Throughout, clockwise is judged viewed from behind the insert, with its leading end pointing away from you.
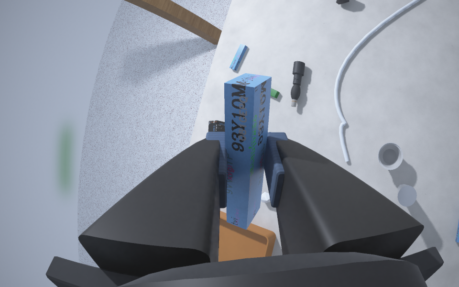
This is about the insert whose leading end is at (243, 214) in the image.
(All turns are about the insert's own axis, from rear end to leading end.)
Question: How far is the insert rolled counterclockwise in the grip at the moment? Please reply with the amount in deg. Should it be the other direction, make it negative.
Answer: -28
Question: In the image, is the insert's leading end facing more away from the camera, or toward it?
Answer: away
